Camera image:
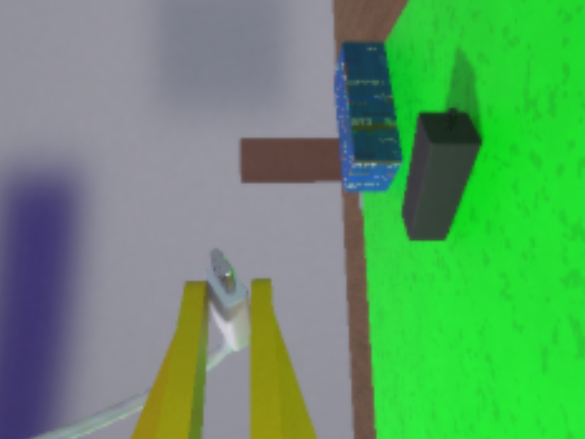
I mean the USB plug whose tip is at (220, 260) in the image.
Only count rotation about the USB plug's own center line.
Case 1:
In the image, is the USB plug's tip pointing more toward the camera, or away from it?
Toward
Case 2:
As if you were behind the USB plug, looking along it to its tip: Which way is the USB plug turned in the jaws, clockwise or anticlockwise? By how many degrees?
28.7 deg clockwise
